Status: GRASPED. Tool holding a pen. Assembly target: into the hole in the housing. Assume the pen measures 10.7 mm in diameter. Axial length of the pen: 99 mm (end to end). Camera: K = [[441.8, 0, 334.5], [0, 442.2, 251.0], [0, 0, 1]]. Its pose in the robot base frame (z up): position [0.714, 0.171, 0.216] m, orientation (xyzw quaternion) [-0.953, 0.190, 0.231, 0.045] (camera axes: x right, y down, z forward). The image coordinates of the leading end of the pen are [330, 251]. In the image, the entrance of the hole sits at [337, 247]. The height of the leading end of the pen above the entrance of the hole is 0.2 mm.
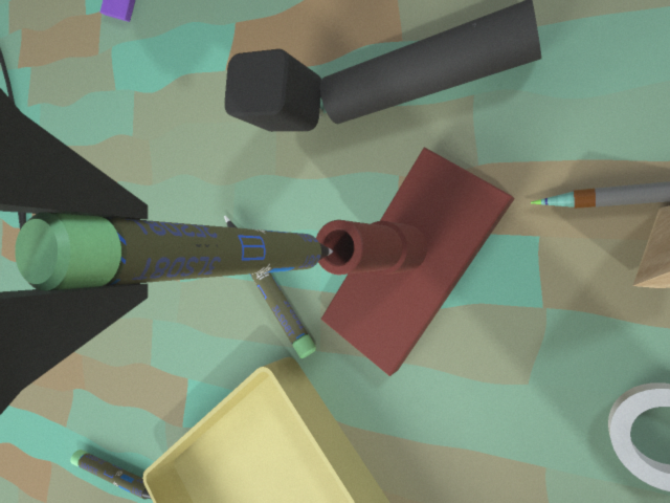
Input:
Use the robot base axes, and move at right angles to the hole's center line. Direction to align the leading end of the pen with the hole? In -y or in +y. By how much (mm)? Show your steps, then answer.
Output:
Move down in the image ≈ -1.4 mm, along [-0.39, -0.92, 0.00]
Move away from the camera ≈ -2.5 mm, along [-0.92, 0.39, 0.00]
y: -1.4 × -0.92 + -2.5 × 0.39 = 0.3 mm
So: +y, 0.3 mm
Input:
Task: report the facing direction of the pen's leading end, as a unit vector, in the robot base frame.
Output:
[-0.07, 0.03, -1.00]
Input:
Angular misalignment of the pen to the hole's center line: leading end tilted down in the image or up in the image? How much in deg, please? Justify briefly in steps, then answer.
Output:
Leading end at [330, 251]
50 mm back along its center line: [246, 251]
If it were straight, that would be at [233, 251]
The difference has a component of 0.5 px up in the image
At about 4.24 px/mm, that's 0.5 / 4.24 = 0.1 mm
Its tail end leans asin(0.1 / 50) = 0° that way
So: 0°
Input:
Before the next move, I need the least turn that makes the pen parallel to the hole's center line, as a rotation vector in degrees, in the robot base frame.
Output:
[-2, -4, 0]
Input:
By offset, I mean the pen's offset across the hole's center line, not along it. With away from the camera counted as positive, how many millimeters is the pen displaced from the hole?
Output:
2.5 mm
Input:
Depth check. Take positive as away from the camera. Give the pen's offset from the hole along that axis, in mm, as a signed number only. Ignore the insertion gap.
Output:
+2.5
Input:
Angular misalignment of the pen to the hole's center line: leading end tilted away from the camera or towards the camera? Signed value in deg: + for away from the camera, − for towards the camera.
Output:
4
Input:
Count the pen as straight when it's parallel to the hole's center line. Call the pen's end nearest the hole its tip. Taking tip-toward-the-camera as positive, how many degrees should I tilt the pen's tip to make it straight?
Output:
4 degrees
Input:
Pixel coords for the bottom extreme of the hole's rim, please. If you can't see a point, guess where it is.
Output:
[337, 265]
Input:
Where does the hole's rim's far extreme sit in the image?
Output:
[322, 247]
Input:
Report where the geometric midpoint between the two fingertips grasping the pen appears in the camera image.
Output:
[138, 251]
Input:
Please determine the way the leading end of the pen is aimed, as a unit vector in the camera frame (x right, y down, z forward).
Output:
[0.39, 0.00, 0.92]
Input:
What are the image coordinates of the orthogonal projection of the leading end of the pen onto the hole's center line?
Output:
[337, 247]
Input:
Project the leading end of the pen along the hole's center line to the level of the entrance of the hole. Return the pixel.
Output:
[331, 251]
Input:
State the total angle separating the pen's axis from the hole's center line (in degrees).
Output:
4°
